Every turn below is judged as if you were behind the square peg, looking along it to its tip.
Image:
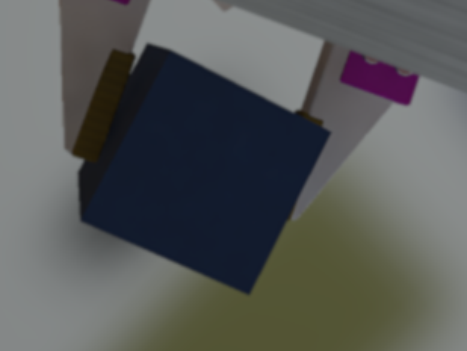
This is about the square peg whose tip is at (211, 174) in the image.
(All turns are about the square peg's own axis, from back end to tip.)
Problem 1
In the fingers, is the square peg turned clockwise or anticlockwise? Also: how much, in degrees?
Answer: 8.0 deg anticlockwise

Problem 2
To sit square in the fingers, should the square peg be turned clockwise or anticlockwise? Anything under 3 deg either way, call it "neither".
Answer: Clockwise
